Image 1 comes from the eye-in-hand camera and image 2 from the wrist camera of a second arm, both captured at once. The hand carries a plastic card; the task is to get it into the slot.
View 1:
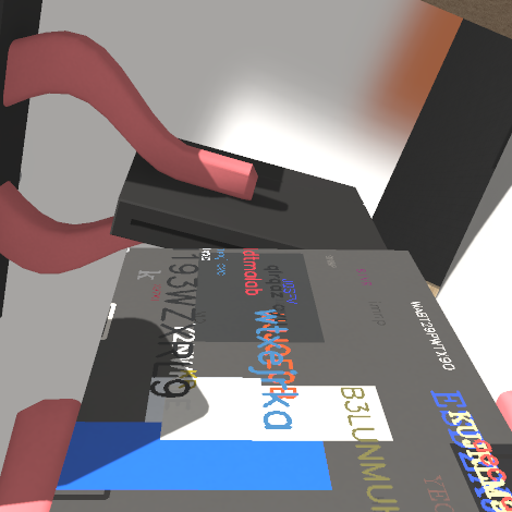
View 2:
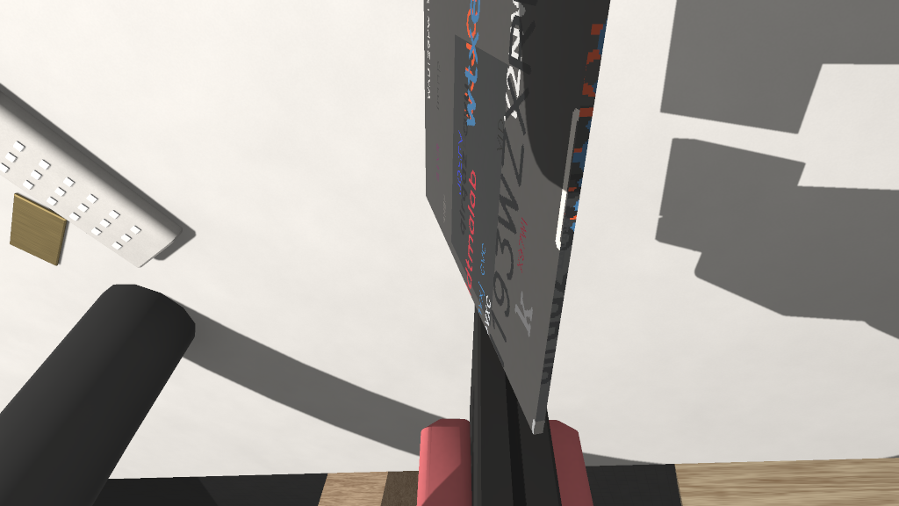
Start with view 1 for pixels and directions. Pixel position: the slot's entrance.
(256, 254)

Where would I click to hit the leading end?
(268, 250)

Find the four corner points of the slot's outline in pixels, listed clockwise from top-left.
(136, 219), (373, 281), (370, 286), (134, 225)

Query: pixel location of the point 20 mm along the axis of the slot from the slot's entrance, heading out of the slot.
(262, 306)

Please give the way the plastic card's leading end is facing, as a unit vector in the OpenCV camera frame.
[-0.01, -0.40, 0.92]

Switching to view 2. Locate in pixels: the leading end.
(464, 276)

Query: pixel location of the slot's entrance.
(507, 336)

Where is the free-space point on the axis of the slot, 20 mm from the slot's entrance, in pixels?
(518, 212)

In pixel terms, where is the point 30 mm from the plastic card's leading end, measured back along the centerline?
(473, 38)

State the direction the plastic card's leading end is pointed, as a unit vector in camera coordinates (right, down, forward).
[-0.01, 0.86, 0.50]

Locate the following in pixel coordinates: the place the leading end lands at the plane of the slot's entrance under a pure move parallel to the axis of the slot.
(462, 335)

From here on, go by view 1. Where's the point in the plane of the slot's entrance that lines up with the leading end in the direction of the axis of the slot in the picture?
(264, 227)

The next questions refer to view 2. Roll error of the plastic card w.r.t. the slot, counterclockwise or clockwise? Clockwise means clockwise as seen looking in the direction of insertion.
Counterclockwise

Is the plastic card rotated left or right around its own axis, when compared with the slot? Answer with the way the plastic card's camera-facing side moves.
Right

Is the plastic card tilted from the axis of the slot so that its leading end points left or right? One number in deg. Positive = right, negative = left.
0

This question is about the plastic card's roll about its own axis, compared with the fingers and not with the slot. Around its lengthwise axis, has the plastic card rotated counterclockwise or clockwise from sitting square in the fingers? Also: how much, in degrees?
Clockwise, 2°

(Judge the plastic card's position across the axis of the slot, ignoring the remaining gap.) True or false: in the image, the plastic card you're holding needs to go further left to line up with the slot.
False

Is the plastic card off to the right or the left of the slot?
It's off to the left.

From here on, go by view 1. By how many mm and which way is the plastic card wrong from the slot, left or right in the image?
2.4 mm right

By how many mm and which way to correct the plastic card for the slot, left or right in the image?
2.4 mm left
